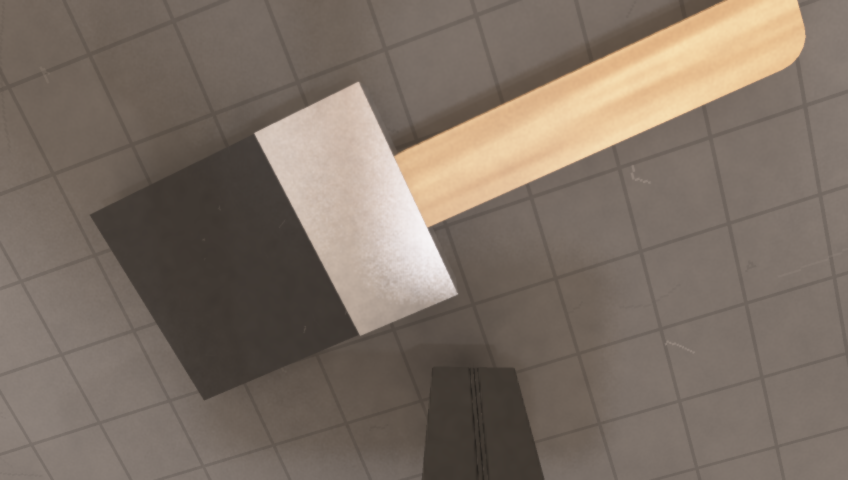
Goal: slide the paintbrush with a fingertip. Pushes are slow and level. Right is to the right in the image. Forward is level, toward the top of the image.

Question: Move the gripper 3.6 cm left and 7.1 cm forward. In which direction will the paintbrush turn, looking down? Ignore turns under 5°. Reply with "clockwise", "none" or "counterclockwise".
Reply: clockwise

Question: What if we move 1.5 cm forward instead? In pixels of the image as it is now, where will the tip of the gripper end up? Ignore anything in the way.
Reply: (473, 341)
